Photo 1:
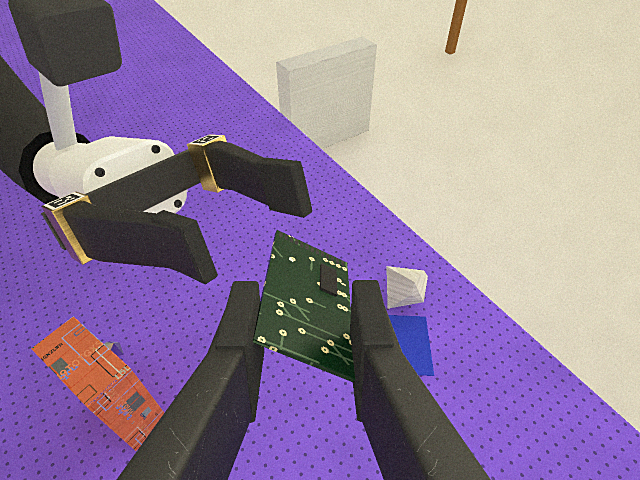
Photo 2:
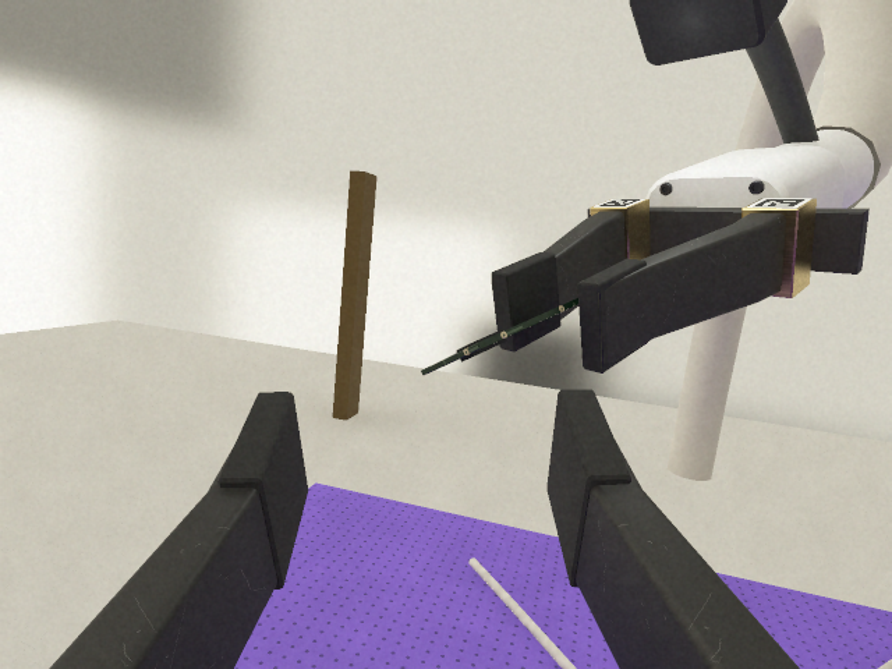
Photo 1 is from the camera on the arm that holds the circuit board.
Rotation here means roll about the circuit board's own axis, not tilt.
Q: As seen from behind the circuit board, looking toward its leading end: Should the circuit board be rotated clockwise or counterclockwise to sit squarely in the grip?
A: counterclockwise
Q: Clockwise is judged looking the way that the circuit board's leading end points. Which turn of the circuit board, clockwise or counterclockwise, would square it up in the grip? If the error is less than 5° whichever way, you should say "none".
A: counterclockwise
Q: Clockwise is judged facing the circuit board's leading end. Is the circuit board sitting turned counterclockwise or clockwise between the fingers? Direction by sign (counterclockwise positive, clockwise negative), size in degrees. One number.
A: 28.2
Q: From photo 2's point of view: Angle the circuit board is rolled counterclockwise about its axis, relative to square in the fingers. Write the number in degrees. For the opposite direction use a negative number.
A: 28.2
